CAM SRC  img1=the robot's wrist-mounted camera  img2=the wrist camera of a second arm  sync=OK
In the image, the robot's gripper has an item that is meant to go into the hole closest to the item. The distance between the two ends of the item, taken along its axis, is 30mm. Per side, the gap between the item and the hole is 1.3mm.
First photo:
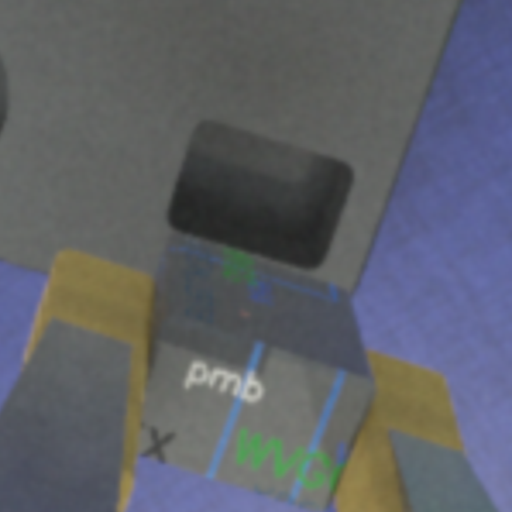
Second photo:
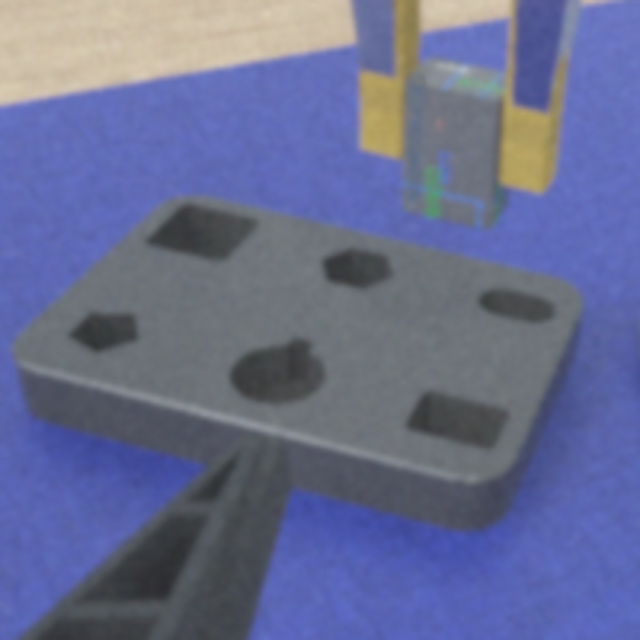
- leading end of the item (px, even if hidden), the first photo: [240, 318]
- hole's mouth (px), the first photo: [259, 196]
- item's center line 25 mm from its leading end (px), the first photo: [246, 399]
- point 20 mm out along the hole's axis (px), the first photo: [263, 240]
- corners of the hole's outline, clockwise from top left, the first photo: [197, 115], [359, 166], [320, 274], [161, 226]
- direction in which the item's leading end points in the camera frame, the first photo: [-0.02, -0.30, 0.95]
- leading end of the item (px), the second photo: [455, 208]
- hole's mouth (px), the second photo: [457, 419]
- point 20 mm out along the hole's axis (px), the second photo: [461, 355]
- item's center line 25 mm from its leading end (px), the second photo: [462, 98]
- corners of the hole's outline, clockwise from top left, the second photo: [425, 389], [511, 410], [492, 451], [402, 428]
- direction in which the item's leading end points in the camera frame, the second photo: [-0.10, 0.77, 0.63]
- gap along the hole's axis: 57.4 mm
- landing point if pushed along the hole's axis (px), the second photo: [444, 410]
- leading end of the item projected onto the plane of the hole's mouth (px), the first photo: [235, 174]

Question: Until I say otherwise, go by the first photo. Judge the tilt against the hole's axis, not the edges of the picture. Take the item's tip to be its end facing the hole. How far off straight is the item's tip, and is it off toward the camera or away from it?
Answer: 2°, away from the camera

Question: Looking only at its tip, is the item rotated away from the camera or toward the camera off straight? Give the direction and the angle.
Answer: Away from the camera, 2°

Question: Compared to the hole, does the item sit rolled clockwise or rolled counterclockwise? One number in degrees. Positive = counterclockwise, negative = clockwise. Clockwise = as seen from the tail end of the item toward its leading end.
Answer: -2

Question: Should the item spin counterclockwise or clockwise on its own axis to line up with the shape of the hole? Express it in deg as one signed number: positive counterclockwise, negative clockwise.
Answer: +2

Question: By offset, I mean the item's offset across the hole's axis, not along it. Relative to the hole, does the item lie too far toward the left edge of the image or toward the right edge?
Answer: It lies too far toward the left edge.

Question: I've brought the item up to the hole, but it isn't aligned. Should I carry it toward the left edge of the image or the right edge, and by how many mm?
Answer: The right edge, 3.2 mm

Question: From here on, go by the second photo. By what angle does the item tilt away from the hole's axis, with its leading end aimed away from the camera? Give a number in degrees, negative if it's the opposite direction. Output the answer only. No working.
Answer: -2

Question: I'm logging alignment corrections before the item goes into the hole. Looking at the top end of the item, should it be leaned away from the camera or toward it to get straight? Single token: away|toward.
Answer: toward
